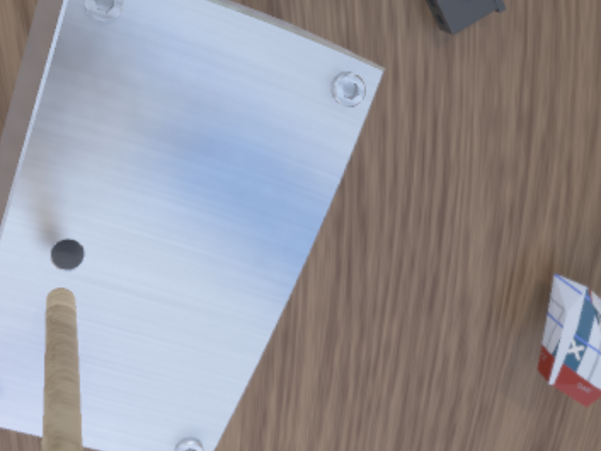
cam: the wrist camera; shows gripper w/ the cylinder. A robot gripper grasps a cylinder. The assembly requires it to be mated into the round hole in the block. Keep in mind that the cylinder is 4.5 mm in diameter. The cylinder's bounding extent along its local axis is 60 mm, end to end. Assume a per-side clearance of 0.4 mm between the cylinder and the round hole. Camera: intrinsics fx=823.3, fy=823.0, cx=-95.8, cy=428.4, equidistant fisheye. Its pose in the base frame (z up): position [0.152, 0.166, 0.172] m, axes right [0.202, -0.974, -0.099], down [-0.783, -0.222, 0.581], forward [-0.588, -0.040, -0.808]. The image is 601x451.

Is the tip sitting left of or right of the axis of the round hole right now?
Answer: Left
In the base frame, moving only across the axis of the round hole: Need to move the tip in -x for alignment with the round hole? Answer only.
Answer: No
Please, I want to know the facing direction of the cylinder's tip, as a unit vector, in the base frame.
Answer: [0.00, -0.06, -1.00]
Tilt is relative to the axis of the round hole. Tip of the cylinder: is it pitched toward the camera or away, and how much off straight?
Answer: Away, 1.7°
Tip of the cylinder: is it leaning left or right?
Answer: Right.
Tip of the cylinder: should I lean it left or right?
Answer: Left.
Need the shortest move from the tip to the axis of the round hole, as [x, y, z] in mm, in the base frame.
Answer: [2.5, -1.3, 0.0]
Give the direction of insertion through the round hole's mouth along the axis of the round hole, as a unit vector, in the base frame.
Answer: [0.00, 0.00, -1.00]
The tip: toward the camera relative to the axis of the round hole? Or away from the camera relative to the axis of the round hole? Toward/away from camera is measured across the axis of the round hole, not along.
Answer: Away
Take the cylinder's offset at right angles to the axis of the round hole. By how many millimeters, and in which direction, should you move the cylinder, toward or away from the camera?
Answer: 2 mm toward the camera
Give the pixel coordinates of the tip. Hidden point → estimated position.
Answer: (60, 300)
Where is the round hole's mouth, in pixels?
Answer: (67, 255)
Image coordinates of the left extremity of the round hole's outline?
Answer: (51, 257)
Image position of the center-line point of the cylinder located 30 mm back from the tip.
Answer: (62, 408)
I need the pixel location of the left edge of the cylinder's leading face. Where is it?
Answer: (48, 301)
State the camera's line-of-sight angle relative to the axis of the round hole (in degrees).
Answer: 23.9°
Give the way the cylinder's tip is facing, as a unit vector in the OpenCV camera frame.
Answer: [0.16, -0.56, 0.81]
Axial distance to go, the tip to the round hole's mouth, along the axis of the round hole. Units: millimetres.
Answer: 12 mm
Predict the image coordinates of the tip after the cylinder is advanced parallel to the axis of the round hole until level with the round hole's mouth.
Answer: (55, 266)
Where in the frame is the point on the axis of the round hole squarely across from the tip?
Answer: (73, 287)
